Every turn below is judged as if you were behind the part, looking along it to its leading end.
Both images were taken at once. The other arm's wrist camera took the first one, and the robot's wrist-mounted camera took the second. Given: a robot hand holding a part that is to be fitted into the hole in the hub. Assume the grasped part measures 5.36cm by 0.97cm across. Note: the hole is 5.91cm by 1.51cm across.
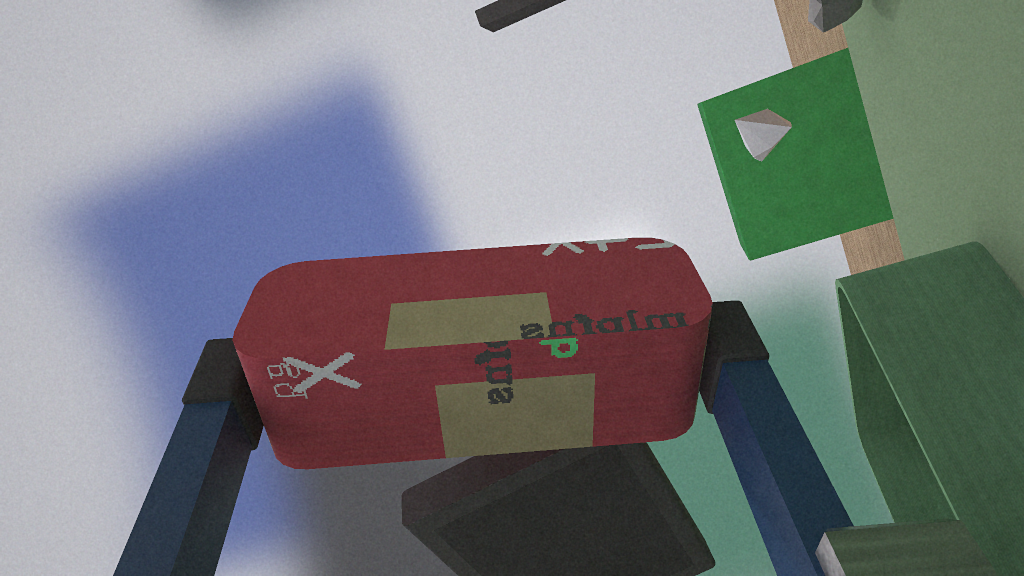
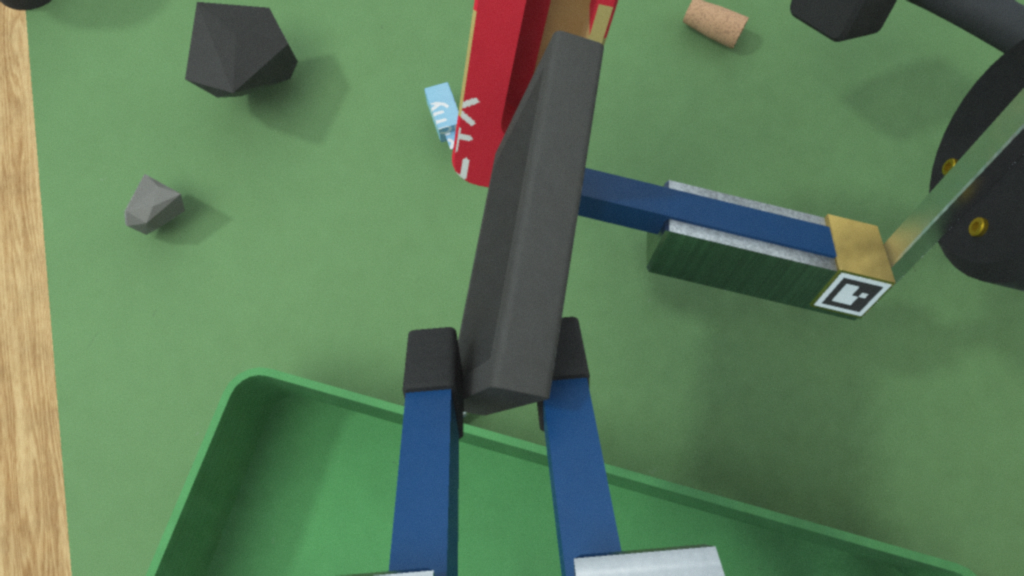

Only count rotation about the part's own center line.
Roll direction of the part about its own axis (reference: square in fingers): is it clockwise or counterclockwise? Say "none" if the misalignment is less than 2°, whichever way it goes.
Clockwise
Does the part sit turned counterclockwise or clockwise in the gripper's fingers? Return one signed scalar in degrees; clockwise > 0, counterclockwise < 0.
15
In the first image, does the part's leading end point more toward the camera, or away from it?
Toward
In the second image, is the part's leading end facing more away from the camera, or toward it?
Away
